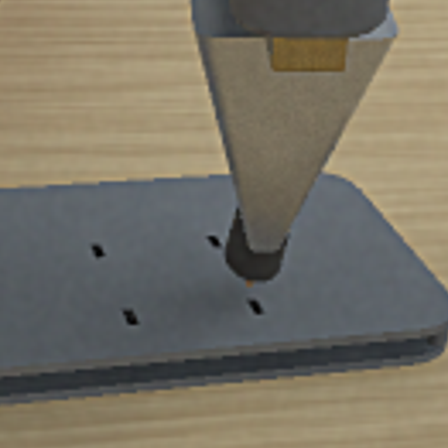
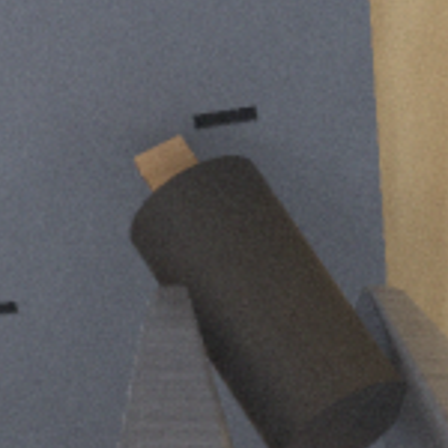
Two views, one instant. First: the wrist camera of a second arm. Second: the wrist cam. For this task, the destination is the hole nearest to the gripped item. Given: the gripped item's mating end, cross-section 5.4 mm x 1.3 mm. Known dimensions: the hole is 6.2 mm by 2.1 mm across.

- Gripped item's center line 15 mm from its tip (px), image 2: (241, 275)
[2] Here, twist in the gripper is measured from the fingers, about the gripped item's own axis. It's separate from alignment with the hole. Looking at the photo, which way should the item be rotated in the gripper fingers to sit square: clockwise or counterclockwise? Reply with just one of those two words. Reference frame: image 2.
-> clockwise
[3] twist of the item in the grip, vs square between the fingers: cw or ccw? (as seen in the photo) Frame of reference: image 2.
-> ccw
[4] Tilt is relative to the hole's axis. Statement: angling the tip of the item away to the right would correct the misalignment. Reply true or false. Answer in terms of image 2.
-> true
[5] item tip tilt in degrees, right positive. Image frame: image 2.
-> -20
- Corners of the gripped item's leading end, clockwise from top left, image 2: (133, 158), (179, 134), (181, 141), (135, 165)
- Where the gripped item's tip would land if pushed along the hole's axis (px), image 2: (152, 128)
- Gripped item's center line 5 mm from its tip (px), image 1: (251, 263)
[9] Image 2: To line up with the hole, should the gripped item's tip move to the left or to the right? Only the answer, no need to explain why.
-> Right
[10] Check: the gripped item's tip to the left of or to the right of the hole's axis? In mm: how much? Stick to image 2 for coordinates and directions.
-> 7.6 mm left
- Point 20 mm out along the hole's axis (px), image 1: (267, 222)
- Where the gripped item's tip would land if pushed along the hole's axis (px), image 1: (245, 289)
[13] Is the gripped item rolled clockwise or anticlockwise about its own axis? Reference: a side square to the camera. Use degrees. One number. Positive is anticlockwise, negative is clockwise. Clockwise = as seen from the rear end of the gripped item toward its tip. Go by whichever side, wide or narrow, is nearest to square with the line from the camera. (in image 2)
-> -13
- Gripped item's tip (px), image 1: (246, 278)
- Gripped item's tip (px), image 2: (157, 149)
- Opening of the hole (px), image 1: (255, 306)
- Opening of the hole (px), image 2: (225, 117)
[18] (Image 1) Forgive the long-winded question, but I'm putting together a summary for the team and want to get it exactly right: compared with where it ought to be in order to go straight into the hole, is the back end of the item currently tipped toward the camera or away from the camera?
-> Toward
